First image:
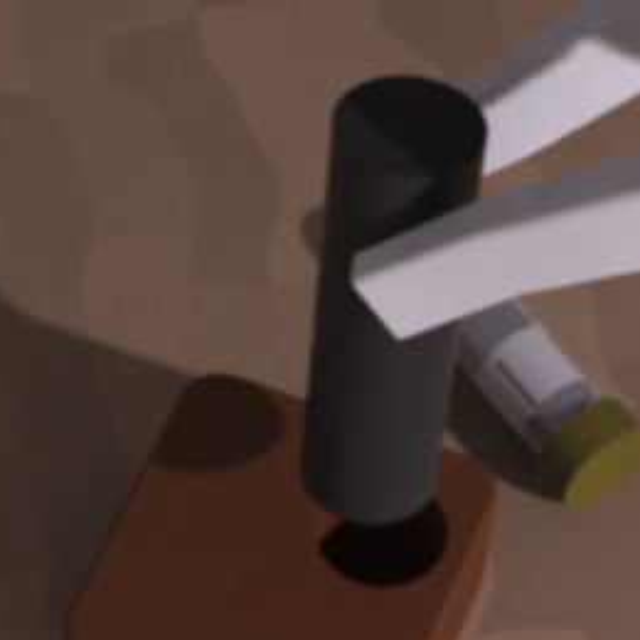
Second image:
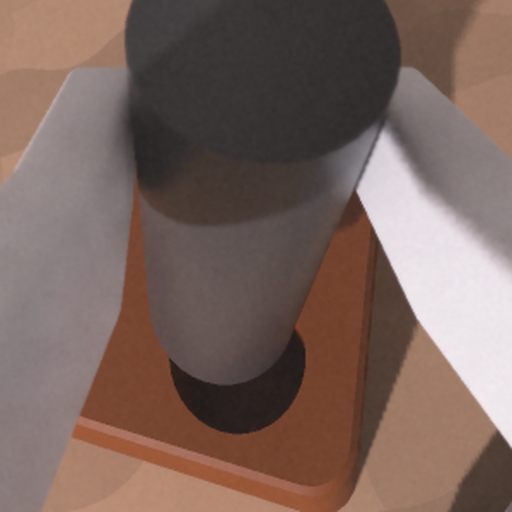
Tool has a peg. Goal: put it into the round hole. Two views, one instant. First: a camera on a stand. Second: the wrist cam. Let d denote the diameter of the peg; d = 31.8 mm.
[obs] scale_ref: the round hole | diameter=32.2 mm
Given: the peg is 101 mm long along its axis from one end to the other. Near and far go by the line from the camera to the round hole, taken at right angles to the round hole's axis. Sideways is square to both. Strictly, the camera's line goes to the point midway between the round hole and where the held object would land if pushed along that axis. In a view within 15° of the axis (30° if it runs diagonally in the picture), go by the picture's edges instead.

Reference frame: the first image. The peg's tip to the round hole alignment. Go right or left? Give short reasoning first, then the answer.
Bottom at [367, 473], round hole at [381, 530]
Gap along the axis ≈ 23.7 mm
Pushed straight in, it lands at [363, 527]
Its miss has a component of 18.3 px left
Scale that way ≈ 4.19 px/mm
Offset = 18.3 / 4.19 = 4.4 mm
So: right

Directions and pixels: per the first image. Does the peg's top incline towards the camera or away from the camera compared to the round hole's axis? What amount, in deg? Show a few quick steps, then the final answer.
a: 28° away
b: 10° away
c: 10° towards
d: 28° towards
Bottom at [367, 473]
50 mm back along its center line: [387, 313]
If it were straight, that would be at [379, 344]
The difference has a component of 33.8 px away from the camera
At about 3.76 px/mm, that's 33.8 / 3.76 = 9.0 mm
Its top leans asin(9.0 / 50) = 10° that way, so its bottom points towards the camera
So: b

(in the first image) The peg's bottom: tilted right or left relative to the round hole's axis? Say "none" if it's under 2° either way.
none
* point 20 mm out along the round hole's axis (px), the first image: [385, 484]
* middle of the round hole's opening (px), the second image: [236, 351]
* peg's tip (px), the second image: [222, 299]
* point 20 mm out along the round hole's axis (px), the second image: [224, 326]
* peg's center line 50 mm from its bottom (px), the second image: [235, 207]
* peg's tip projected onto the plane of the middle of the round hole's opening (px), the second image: [235, 330]

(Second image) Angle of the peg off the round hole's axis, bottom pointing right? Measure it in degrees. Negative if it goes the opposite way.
-9

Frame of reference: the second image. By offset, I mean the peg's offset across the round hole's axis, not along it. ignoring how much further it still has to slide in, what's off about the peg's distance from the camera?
it's too far

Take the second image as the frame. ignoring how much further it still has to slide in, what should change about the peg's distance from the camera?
make it closer
